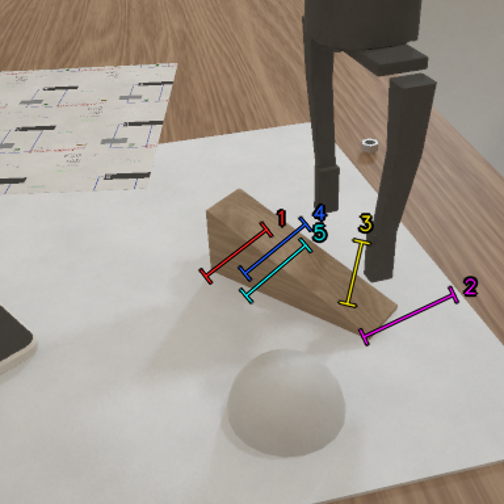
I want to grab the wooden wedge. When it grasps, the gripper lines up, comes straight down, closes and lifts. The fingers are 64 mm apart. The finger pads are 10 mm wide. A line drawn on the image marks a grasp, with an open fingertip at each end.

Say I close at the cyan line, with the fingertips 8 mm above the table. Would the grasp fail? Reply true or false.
false
